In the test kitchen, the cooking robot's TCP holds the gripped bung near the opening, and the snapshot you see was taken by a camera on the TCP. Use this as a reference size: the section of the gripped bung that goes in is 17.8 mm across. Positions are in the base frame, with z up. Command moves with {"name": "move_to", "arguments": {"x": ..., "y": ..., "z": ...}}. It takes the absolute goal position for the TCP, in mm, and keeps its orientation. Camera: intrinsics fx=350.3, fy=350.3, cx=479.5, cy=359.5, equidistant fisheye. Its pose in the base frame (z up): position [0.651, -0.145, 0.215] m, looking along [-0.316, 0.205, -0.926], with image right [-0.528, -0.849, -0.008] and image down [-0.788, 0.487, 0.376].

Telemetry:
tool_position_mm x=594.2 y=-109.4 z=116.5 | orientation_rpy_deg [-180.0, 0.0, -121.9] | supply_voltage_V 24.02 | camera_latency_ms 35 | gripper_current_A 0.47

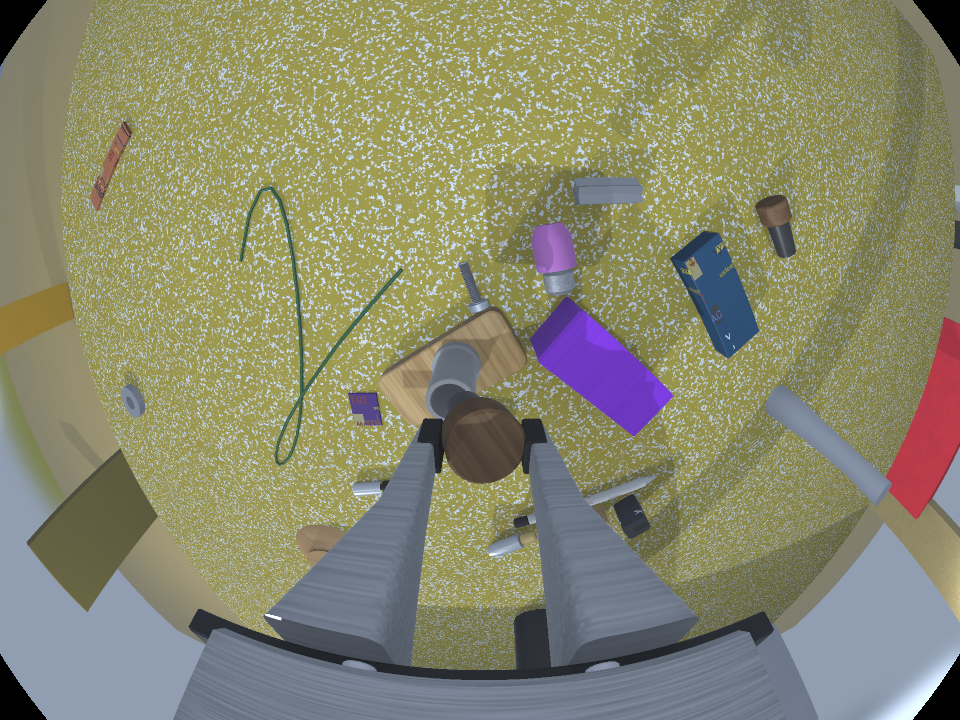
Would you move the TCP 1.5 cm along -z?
{"name": "move_to", "arguments": {"x": 594.2, "y": -109.4, "z": 101.5}}

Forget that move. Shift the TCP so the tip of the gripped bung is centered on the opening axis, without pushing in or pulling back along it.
{"name": "move_to", "arguments": {"x": 592.3, "y": -98.8, "z": 116.5}}
